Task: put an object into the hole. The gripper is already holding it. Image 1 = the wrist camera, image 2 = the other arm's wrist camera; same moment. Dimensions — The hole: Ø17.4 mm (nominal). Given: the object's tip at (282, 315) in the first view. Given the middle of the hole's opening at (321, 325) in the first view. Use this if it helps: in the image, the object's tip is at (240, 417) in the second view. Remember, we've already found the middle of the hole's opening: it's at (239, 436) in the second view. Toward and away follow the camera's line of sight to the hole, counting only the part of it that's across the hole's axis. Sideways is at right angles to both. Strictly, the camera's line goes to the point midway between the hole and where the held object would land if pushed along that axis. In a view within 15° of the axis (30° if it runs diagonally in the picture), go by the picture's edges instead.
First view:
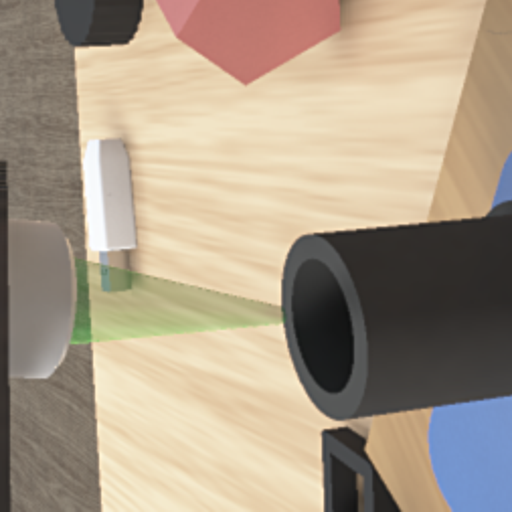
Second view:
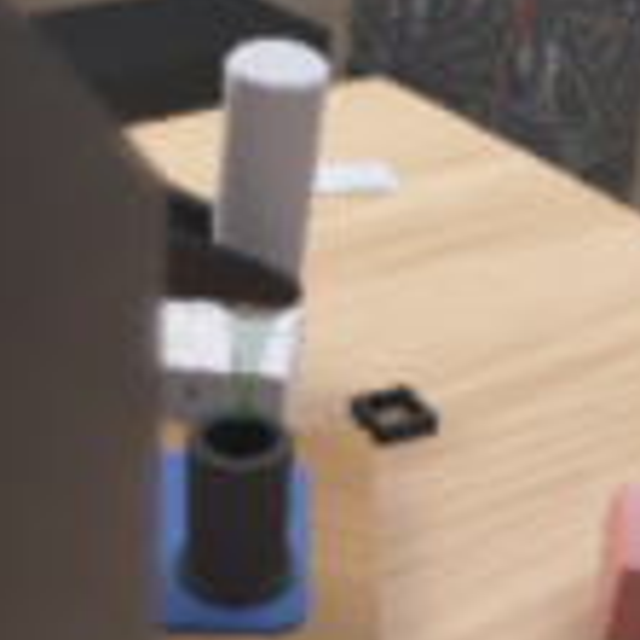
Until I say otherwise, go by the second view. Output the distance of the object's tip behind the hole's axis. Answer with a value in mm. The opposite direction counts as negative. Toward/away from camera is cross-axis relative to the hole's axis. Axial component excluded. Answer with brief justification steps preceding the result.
The second view: tip at (240, 417), hole at (239, 436)
The first view: tip at (282, 315), hole at (321, 325)
Let g be the gap along the axis, d the offset away from the second view's camera, and s the offset to the right in the second view
s ≈ 0.0 mm
In the second view it looks 4.1 mm out along the axis: 0.83 g + 0.56 d = 4.1
In the first view it looks -1.8 mm across the axis (down is positive): 0.71 d - 0.7 s = -1.8
Solving: g = 6.7 mm, d = -2.5 mm
=> -2.5

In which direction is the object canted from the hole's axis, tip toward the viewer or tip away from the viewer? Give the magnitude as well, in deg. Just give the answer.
9° away

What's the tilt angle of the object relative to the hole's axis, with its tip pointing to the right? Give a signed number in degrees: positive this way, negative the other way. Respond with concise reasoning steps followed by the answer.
Tip at (240, 417)
50 mm back along its center line: (261, 227)
If it were straight, that would be at (247, 206)
The difference has a component of 13.8 px to the right
At about 5.06 px/mm, that's 13.8 / 5.06 = 2.7 mm
Its back end leans asin(2.7 / 50) = 3° that way, so its tip points to the left
=> -3
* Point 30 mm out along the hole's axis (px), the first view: (118, 349)
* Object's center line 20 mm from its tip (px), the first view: (147, 305)
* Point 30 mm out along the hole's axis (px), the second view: (243, 317)
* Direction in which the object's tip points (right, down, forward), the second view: [-0.09, 0.73, 0.68]
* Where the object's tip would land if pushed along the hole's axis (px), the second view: (239, 443)
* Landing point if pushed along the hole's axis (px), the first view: (324, 310)
